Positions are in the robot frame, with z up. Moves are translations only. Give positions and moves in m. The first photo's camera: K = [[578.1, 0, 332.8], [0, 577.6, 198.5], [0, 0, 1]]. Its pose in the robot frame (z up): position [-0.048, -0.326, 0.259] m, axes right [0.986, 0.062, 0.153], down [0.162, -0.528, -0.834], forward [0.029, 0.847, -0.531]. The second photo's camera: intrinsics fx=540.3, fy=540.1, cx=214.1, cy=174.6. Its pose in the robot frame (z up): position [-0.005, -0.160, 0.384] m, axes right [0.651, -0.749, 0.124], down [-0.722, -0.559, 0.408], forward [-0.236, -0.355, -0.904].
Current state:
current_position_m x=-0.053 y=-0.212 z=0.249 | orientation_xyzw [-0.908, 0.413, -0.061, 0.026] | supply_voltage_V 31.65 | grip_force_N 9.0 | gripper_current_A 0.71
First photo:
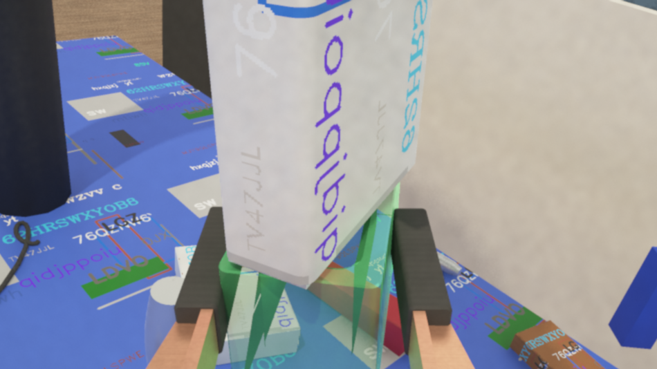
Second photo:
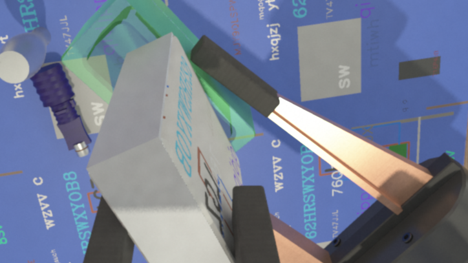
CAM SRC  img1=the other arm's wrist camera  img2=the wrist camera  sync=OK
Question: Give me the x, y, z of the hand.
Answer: x=-0.053 y=-0.212 z=0.249
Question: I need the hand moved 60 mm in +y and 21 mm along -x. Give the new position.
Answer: x=-0.074 y=-0.152 z=0.249
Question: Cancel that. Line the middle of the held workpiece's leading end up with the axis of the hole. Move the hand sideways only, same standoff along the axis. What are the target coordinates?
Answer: x=-0.055 y=-0.202 z=0.249
